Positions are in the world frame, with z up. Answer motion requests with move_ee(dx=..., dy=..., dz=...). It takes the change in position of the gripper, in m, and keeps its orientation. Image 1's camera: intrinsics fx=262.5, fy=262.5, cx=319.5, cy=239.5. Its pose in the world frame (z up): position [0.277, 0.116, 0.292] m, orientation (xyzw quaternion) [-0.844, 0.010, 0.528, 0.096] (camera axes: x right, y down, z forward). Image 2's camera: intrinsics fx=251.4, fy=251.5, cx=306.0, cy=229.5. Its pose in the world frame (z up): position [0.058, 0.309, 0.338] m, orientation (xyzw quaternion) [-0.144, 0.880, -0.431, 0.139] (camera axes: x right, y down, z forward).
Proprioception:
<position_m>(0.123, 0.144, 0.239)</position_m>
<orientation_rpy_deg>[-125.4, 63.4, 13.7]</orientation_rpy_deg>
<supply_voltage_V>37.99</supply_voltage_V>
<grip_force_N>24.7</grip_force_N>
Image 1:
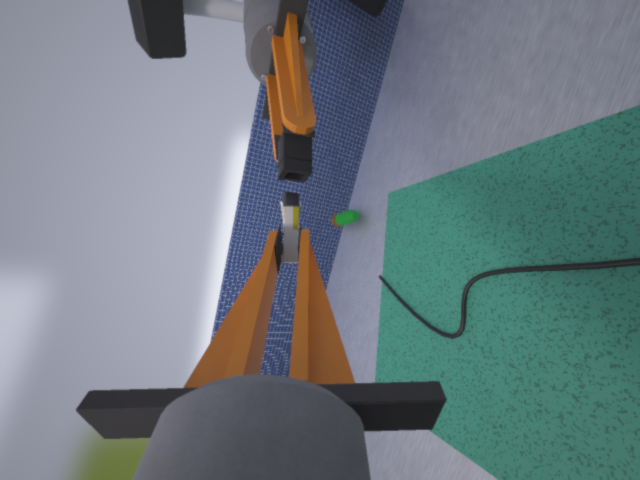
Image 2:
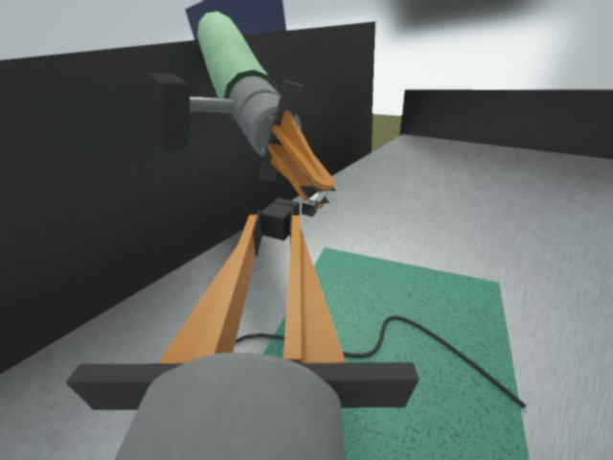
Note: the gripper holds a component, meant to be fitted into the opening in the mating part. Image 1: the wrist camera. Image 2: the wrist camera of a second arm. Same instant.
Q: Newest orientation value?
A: [-125.4, 63.4, 13.7]
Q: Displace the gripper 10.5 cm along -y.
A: move_ee(dx=0.000, dy=-0.105, dz=0.000)
